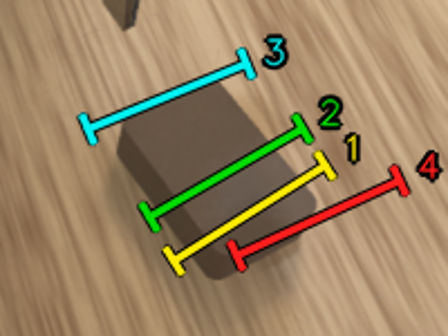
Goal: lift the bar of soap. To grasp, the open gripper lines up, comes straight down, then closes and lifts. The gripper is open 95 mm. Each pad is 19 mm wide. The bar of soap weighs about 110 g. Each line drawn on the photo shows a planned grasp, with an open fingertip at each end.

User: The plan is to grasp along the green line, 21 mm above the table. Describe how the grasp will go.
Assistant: It's held firmly, and lifts cleanly.
